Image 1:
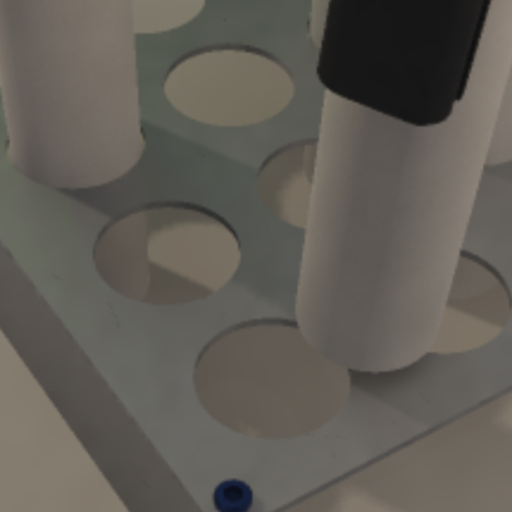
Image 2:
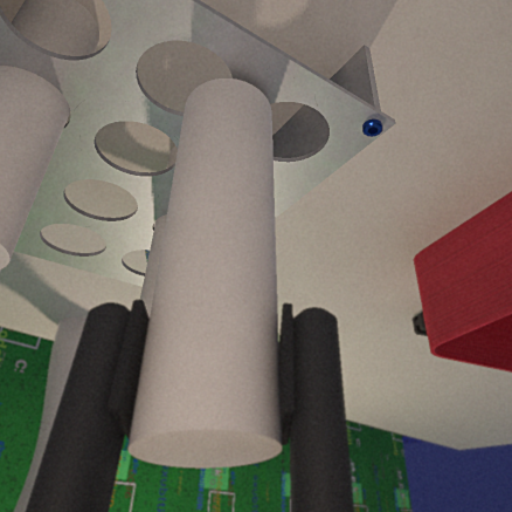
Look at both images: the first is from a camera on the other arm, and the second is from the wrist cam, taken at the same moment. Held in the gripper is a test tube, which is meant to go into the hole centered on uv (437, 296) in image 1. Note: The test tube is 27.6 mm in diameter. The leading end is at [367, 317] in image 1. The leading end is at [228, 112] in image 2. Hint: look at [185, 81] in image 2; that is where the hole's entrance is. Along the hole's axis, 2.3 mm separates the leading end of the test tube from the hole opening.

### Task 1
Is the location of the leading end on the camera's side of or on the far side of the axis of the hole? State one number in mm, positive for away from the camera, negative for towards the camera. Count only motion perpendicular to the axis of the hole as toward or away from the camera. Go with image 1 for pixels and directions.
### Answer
-10

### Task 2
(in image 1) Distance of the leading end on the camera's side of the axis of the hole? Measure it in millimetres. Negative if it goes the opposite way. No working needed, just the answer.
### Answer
10

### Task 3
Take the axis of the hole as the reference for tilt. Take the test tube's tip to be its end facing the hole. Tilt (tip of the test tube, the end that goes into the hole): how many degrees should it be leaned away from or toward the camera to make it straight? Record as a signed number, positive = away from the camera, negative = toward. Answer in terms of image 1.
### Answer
-3.1°

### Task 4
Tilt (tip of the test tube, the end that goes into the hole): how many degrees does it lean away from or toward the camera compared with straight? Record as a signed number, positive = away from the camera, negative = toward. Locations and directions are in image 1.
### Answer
3.1°

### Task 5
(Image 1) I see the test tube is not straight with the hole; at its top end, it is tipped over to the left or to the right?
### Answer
It is tipped to the right.

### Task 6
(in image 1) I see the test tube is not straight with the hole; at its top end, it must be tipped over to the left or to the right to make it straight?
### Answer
It must be tipped to the left.

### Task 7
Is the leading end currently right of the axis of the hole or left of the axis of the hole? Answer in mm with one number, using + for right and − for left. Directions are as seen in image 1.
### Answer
-13

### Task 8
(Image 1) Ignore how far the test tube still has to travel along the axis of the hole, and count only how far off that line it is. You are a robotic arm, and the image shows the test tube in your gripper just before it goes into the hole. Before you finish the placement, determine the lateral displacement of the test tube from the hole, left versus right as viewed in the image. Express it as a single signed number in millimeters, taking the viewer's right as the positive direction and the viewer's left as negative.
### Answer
-13 mm
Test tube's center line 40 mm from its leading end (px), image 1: [397, 168]
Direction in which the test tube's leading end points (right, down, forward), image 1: [-0.10, 0.59, 0.80]
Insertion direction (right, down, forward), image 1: [-0.04, 0.64, 0.76]
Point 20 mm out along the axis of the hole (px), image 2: [175, 128]
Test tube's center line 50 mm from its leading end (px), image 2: [220, 241]
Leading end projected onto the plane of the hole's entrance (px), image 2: [229, 107]
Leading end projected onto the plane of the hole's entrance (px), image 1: [366, 325]
